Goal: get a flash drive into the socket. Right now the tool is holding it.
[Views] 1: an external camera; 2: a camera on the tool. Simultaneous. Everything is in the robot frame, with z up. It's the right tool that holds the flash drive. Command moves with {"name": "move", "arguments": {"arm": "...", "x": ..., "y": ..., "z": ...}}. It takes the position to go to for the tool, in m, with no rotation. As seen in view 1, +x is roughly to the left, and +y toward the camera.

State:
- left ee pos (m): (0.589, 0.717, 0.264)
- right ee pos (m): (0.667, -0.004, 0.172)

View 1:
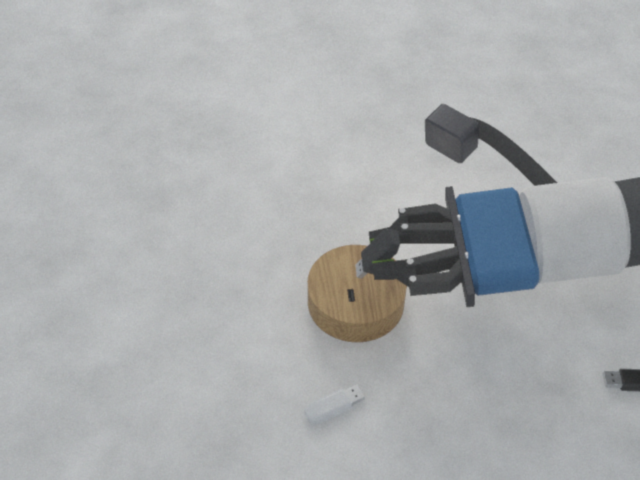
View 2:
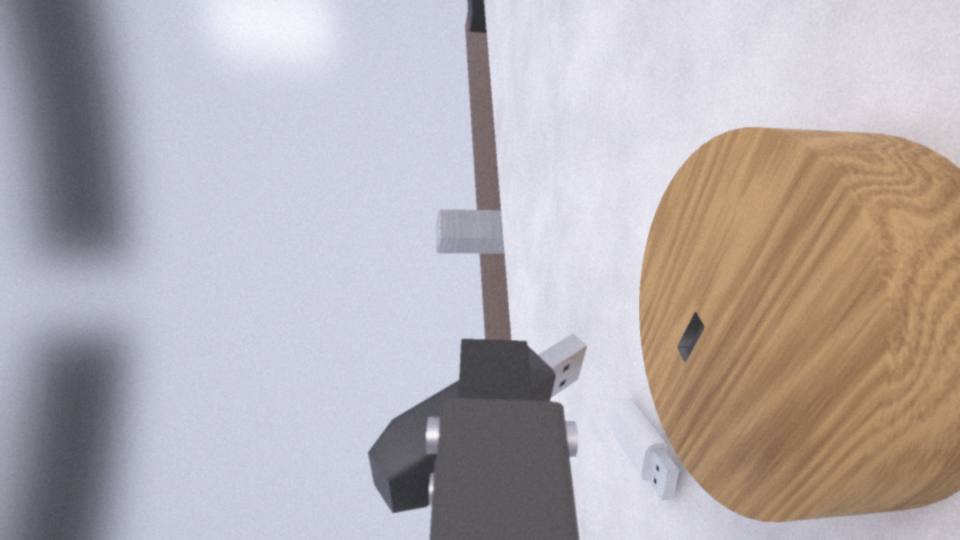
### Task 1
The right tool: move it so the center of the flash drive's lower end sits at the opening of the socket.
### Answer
{"name": "move", "arguments": {"arm": "right", "x": 0.672, "y": -0.004, "z": 0.143}}
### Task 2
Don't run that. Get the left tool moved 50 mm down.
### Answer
{"name": "move", "arguments": {"arm": "left", "x": 0.589, "y": 0.717, "z": 0.214}}
